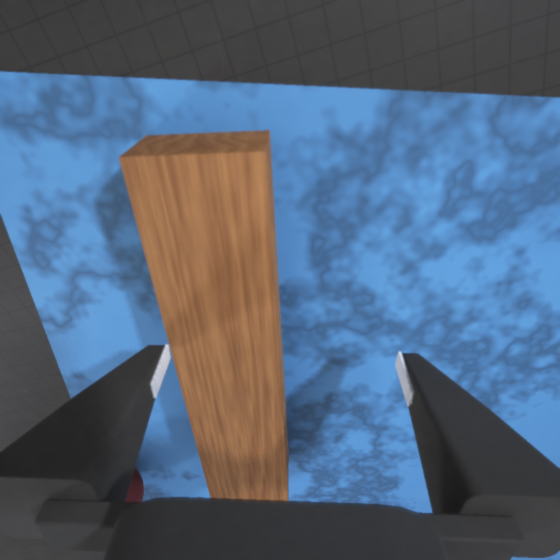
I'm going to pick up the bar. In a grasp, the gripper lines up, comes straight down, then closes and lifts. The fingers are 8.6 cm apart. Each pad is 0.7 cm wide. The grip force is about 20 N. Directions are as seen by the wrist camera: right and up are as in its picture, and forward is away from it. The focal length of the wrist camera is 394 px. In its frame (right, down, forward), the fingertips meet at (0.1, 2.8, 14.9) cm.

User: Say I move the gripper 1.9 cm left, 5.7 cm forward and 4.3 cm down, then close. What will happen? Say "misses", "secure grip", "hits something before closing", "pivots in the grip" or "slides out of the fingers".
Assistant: secure grip
